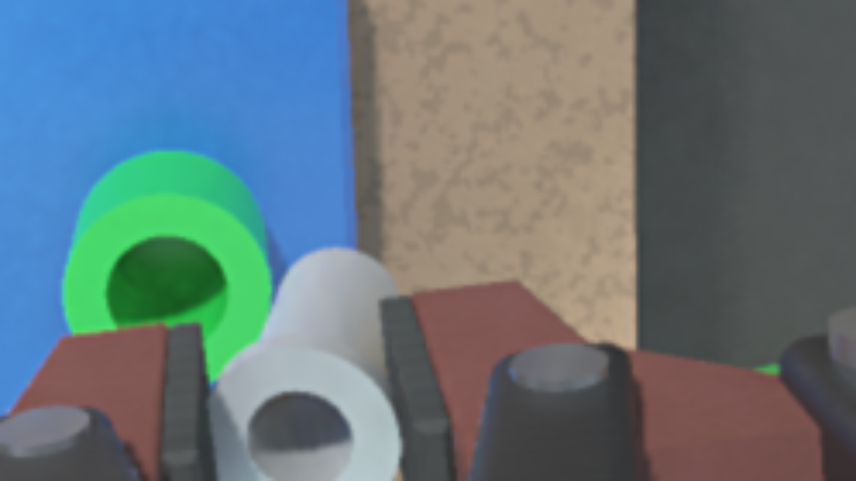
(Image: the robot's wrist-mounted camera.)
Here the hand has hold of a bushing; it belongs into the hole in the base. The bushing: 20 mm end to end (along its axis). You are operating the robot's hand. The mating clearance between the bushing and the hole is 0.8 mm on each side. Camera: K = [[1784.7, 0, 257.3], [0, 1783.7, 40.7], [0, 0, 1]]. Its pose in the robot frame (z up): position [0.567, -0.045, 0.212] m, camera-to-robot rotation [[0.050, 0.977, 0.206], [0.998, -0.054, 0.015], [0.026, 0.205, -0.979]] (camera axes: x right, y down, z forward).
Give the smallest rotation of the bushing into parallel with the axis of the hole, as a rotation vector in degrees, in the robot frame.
[-11, -2, 0]
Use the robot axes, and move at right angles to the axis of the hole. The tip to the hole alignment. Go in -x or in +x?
+x
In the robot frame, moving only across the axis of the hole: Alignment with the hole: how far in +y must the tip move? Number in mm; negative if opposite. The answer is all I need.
-12.5
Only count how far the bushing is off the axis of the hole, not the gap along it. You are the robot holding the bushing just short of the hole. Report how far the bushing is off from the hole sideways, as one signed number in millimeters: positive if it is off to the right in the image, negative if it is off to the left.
+12.5 mm
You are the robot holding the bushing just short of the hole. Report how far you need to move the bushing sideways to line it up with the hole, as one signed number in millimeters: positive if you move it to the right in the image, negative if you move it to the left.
-12.5 mm
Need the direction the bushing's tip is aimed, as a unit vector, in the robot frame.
[-0.03, 0.18, -0.98]
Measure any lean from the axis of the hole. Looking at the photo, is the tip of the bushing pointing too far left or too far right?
It's pointing too far right.
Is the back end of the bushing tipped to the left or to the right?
left
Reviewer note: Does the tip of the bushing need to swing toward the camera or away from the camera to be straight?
The tip needs to swing 2° away from the camera.
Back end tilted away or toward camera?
away
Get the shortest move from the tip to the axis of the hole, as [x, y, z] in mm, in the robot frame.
[6.5, -12.5, 0.0]
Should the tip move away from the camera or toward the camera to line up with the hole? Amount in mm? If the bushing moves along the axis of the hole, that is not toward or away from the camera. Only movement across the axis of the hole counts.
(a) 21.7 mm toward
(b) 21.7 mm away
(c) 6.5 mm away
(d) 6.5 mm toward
c
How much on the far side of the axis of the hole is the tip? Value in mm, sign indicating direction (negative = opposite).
-6.5
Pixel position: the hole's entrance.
(167,293)
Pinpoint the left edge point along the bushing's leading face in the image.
(278,306)
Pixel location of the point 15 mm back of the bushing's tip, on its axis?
(310,403)
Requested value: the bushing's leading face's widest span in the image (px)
125 px
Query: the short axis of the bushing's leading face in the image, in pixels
115 px
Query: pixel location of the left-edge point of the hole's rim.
(105,297)
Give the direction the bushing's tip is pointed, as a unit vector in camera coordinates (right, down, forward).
[0.16, -0.24, 0.96]
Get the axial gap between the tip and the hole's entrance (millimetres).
22.7 mm
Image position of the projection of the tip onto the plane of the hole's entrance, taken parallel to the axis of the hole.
(319,206)
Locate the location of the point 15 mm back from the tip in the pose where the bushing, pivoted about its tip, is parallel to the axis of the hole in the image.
(357,396)
